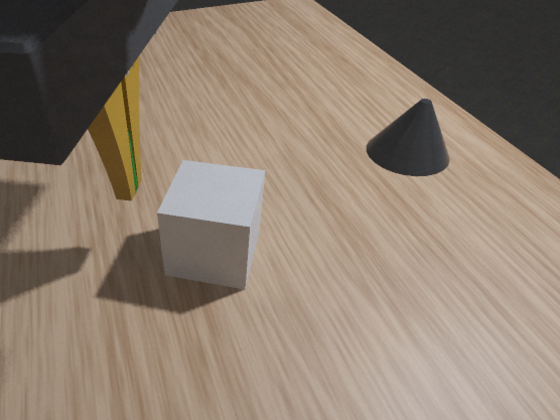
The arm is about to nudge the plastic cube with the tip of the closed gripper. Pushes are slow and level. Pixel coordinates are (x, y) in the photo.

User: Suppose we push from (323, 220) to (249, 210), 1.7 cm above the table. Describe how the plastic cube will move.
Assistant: It slides, and turns counterclockwise by about 10° (seen from above).
